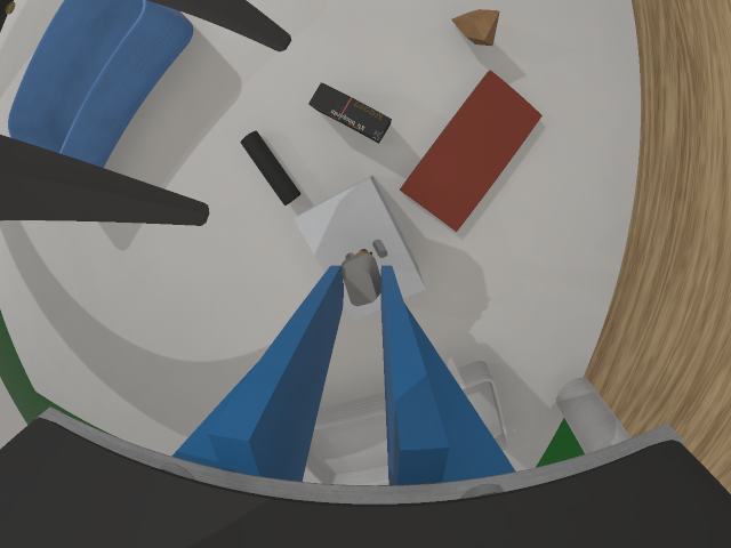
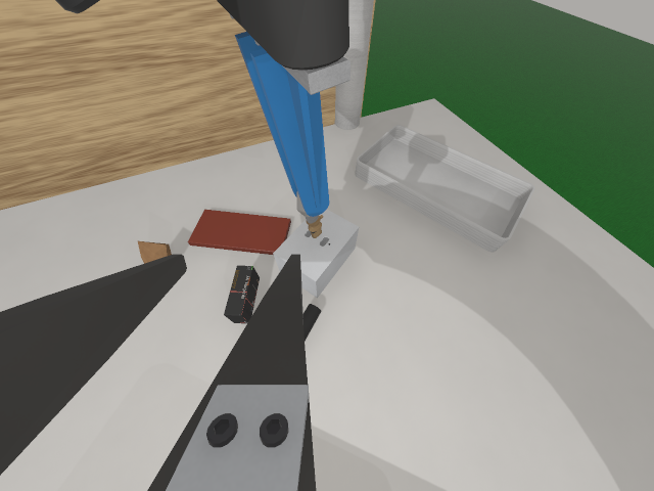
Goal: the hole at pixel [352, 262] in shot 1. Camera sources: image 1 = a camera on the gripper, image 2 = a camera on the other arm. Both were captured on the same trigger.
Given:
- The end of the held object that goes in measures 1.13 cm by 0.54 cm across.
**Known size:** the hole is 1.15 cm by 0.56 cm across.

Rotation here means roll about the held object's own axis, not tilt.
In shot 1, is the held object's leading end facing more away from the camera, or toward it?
Away
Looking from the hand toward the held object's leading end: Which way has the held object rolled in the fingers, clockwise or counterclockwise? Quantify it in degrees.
Counterclockwise, 16°
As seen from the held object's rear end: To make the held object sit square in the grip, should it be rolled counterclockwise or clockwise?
Clockwise
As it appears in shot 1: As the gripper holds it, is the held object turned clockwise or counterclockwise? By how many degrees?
Counterclockwise, 16°
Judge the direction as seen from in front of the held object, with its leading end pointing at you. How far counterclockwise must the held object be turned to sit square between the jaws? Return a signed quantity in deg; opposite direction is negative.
16
